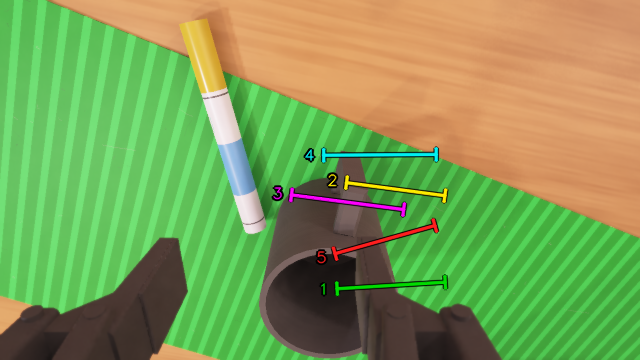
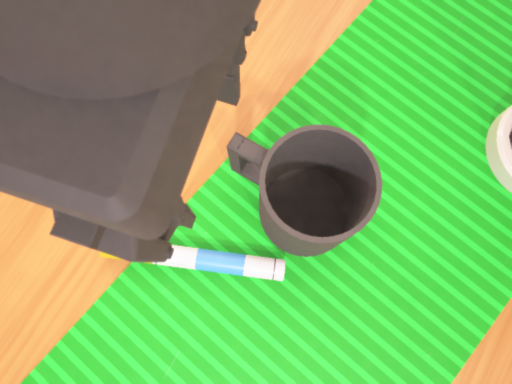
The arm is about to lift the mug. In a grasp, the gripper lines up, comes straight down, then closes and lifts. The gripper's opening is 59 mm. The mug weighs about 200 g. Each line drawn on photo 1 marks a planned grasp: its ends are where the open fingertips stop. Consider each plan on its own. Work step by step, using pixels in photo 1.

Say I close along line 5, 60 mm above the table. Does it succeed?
Open fingertips: (335, 253) and (434, 225)
Way in: clear.
The fingers overlap it by 28 mm from their tips.
Width at the pads: 9 mm
Once gripped, the pads press on it about 5° from head-on.
Weight: about 200 g
Center of mass: (330, 245), 30 mm horizontally from the middle of where it's gripped
The pads can hold that.
Answer: Yes

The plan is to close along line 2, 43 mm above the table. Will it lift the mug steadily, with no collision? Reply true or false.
Open fingertips: (346, 182) and (444, 195)
Way in: a finger hits the mug at (344, 226).
Answer: false
